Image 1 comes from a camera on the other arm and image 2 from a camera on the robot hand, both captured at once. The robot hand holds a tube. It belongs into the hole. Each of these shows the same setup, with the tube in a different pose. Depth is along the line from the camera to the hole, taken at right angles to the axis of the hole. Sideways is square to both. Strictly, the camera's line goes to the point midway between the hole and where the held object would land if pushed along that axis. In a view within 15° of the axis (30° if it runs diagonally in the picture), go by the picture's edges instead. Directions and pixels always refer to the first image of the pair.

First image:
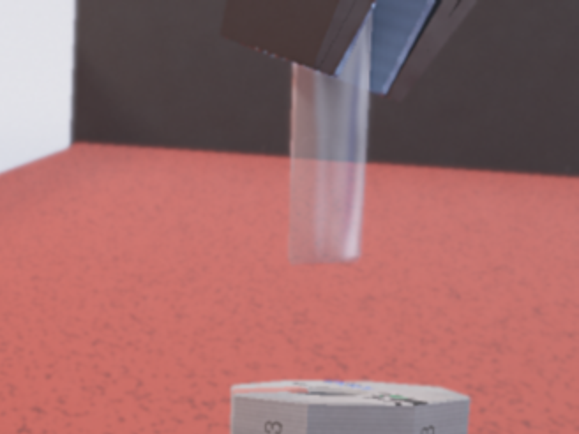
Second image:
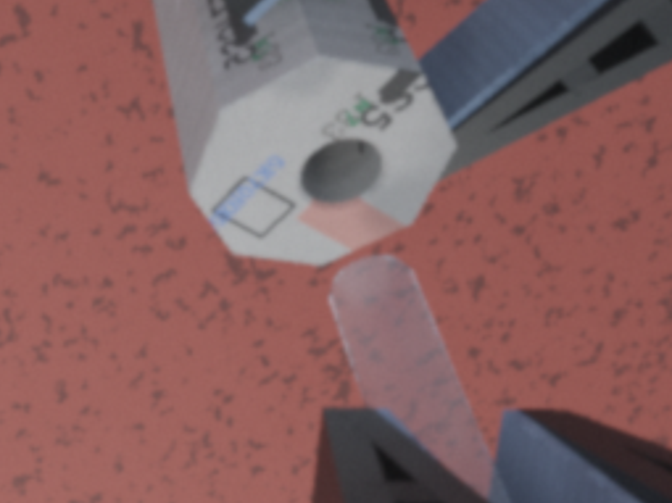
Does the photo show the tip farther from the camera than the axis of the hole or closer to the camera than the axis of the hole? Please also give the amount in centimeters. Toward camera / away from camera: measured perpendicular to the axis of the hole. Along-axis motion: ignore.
0.09 cm farther

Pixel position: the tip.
(323, 264)

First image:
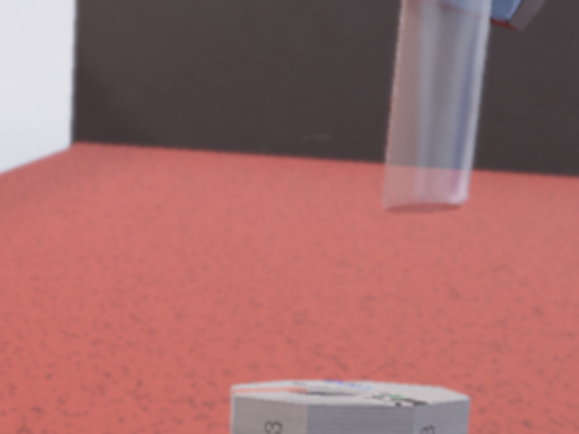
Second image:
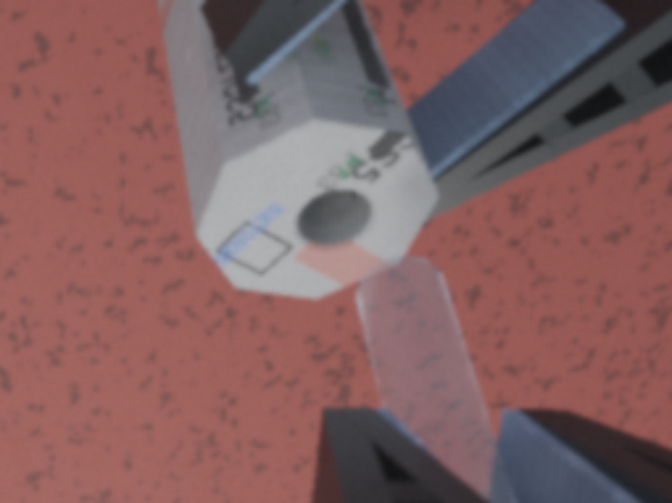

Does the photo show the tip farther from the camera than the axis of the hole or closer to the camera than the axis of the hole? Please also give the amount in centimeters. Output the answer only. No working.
0.43 cm closer

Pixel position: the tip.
(422, 208)

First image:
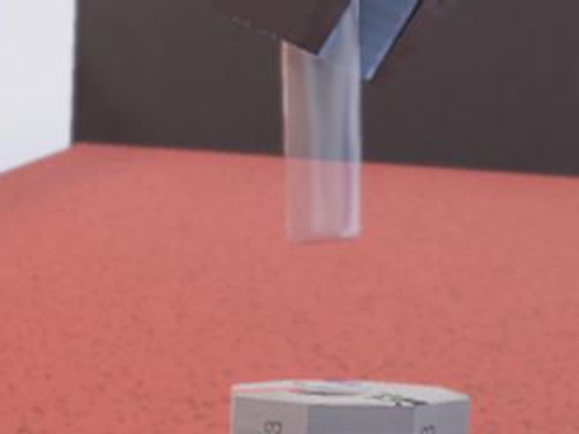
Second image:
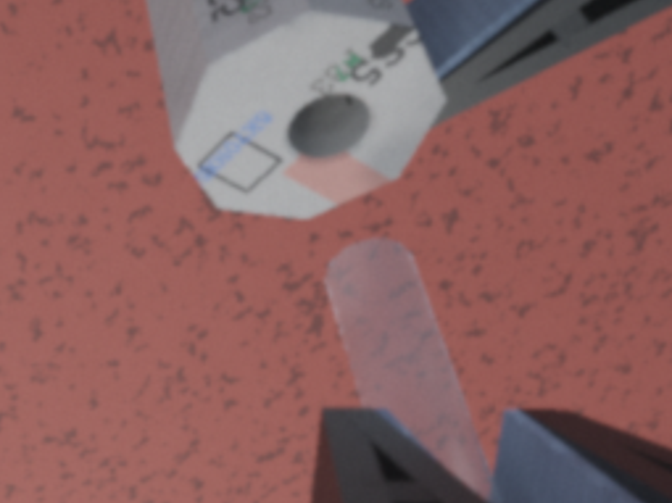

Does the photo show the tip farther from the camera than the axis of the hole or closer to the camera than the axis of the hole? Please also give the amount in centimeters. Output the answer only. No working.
0.07 cm farther

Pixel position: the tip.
(323, 242)

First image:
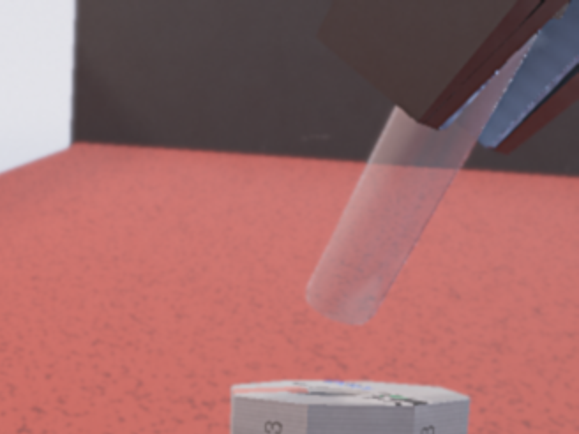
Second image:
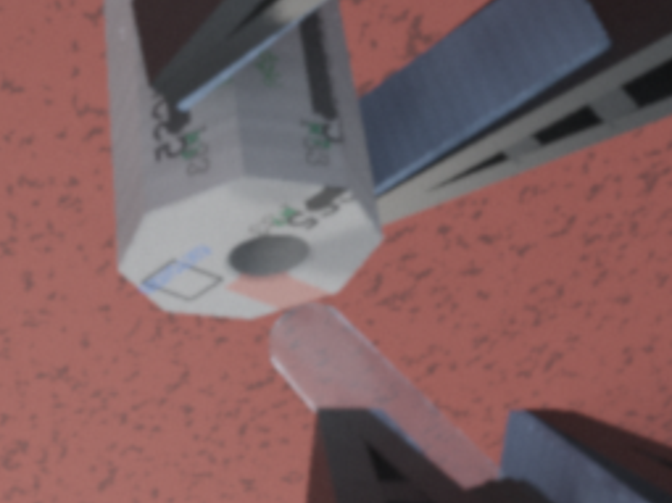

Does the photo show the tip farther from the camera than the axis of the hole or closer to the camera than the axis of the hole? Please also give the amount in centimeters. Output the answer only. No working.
0.28 cm closer

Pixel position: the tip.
(337, 306)

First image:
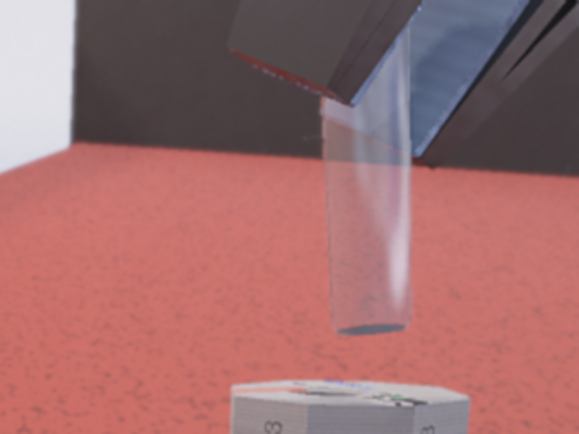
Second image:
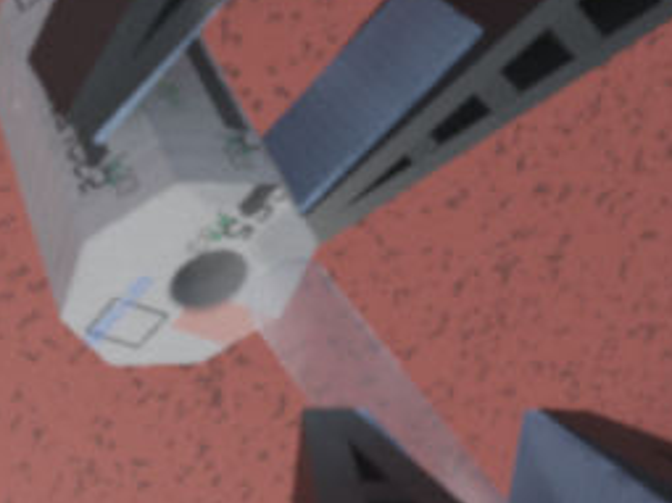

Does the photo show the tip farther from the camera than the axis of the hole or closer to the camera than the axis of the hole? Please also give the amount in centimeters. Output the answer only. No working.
0.65 cm closer

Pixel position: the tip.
(370, 329)

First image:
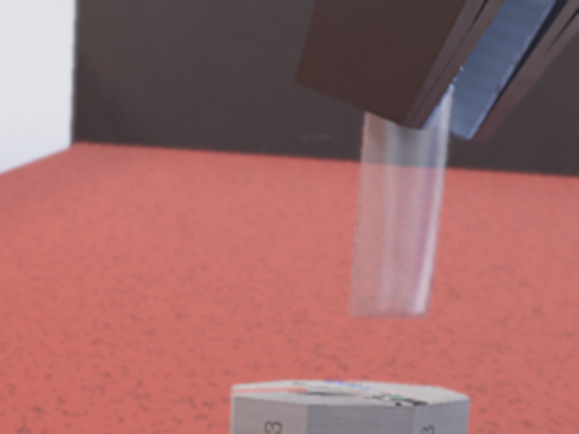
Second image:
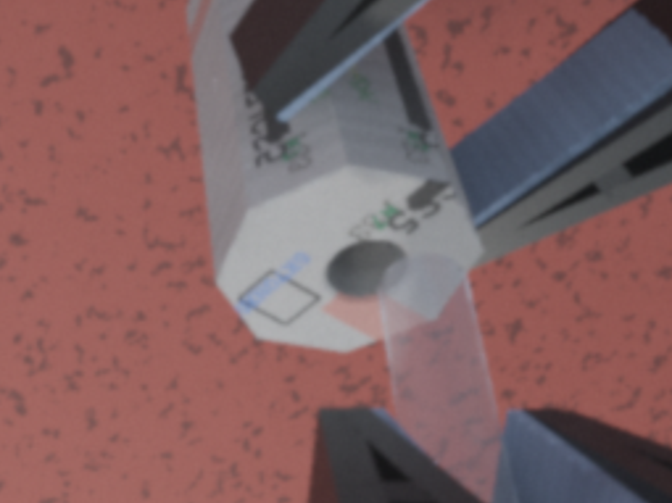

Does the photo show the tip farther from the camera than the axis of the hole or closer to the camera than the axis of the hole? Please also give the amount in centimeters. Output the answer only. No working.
0.52 cm closer

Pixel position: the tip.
(387, 318)
